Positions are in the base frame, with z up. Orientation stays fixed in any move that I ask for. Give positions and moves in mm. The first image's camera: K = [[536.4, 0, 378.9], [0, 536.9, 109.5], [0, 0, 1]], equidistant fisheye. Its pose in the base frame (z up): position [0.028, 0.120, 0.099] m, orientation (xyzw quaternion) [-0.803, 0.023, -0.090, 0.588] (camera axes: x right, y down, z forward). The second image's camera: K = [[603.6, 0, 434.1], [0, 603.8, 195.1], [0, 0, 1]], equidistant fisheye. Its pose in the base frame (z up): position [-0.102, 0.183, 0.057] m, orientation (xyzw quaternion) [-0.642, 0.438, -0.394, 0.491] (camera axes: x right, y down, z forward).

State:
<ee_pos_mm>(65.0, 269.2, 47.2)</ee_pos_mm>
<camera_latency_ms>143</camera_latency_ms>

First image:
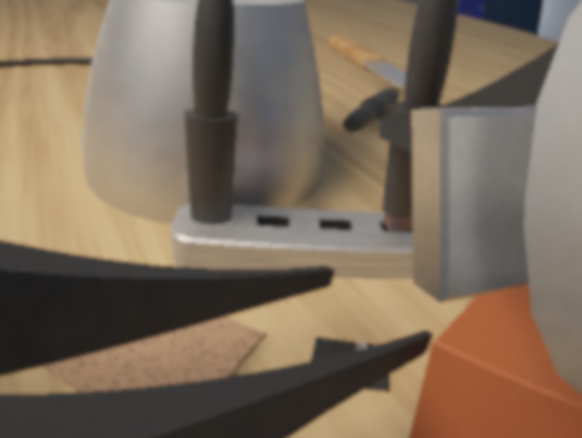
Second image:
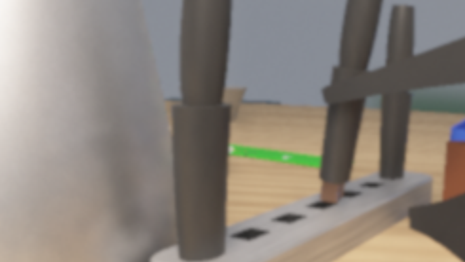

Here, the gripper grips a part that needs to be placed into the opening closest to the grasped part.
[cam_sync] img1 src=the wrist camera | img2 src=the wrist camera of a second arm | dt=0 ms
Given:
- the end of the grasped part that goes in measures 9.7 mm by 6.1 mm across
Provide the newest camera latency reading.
143 ms
